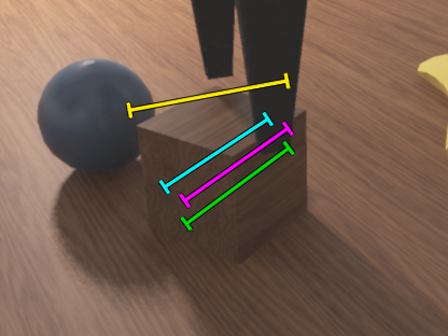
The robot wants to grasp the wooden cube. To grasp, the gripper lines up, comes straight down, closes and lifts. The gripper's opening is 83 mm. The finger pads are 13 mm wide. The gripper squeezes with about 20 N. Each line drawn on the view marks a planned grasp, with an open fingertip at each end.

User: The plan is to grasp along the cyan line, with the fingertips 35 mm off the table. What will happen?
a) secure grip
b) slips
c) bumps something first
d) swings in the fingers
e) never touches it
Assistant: a
